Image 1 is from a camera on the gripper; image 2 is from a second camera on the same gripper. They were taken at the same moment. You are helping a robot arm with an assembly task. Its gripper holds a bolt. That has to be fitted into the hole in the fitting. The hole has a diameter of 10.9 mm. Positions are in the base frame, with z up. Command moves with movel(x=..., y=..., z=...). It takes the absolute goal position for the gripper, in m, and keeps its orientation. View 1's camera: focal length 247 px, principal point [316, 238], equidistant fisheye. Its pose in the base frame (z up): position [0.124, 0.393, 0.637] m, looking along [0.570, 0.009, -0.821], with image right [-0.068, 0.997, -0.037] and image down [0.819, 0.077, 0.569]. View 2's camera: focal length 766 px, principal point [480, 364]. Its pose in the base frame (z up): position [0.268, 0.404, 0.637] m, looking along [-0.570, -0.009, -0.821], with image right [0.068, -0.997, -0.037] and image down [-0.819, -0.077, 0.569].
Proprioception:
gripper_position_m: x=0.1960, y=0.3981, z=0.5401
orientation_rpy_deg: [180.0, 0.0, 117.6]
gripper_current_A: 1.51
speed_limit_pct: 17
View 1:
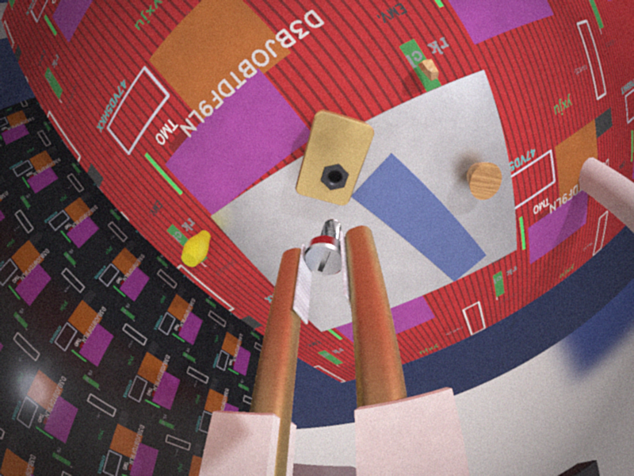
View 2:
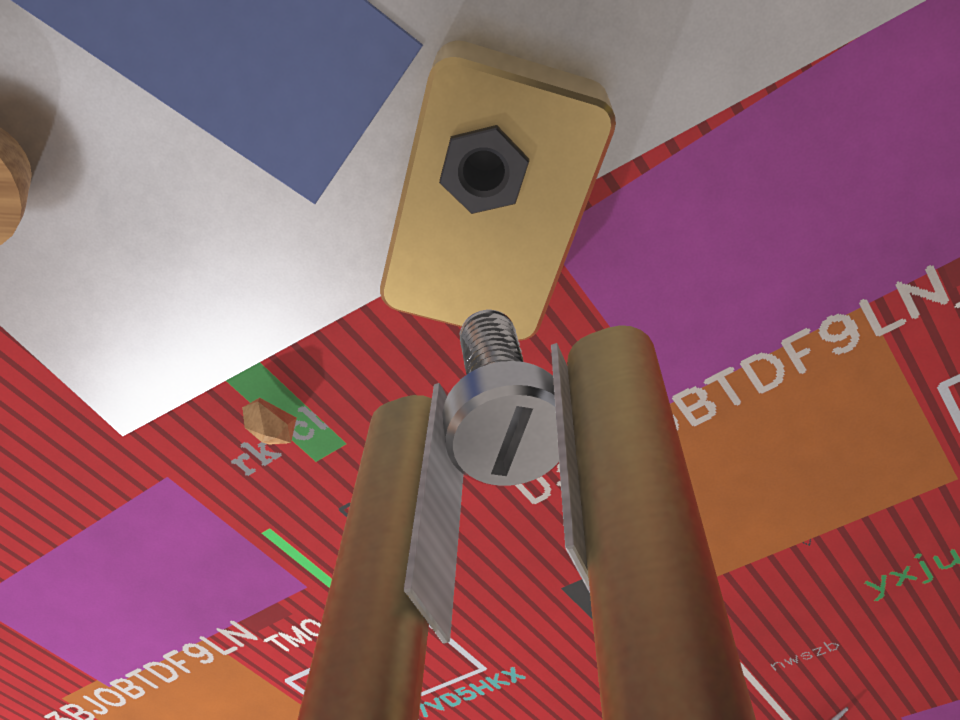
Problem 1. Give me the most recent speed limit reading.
17%
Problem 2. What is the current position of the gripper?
x=0.1960, y=0.3981, z=0.5401
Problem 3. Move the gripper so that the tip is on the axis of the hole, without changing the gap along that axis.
movel(x=0.1964, y=0.4013, z=0.5401)
